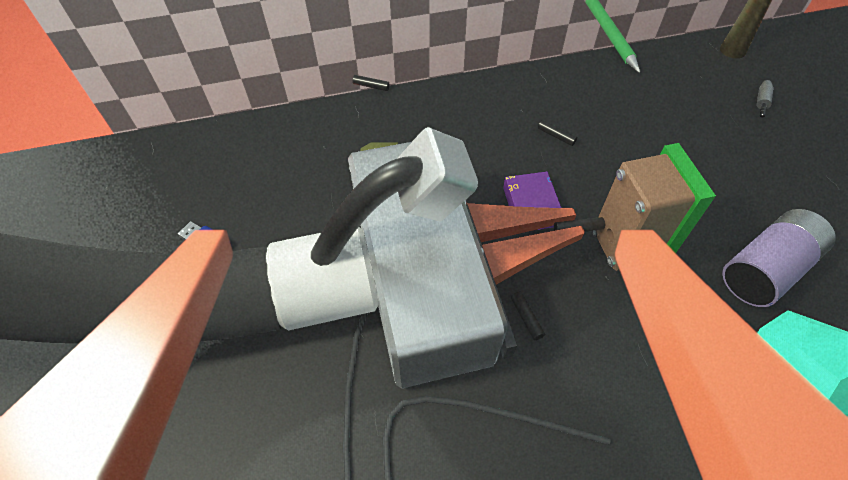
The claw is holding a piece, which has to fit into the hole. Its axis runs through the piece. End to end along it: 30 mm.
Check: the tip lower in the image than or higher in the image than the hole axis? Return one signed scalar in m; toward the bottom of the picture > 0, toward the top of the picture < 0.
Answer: -0.0082

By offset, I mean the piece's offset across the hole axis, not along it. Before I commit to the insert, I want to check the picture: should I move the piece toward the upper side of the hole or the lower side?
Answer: Move it toward the lower side in the picture.

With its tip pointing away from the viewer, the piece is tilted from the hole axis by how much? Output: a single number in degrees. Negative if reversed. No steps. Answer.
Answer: -1

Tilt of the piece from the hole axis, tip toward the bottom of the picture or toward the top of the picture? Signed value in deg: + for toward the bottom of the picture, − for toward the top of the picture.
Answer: +6

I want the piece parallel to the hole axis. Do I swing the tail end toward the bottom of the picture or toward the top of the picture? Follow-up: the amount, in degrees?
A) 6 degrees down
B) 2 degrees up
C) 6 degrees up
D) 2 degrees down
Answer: A

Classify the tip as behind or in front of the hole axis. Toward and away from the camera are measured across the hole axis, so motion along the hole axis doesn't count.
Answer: Behind

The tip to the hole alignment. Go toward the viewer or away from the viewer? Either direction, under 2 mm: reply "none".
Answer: Toward

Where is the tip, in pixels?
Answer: [602, 223]

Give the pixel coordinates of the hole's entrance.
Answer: [610, 235]

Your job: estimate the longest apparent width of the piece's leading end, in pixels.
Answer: 12

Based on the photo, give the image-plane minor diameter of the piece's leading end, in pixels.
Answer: 5

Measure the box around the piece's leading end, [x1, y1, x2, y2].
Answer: [599, 217, 605, 229]

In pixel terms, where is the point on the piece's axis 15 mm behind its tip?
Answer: [578, 225]

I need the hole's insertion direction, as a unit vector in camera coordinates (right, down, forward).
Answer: [0.97, -0.20, 0.13]

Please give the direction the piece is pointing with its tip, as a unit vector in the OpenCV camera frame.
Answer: [0.99, -0.11, 0.11]

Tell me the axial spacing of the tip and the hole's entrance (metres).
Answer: 0.0005

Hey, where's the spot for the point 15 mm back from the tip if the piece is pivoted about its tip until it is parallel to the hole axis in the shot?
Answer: [579, 228]

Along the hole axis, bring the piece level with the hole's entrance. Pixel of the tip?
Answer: [603, 223]
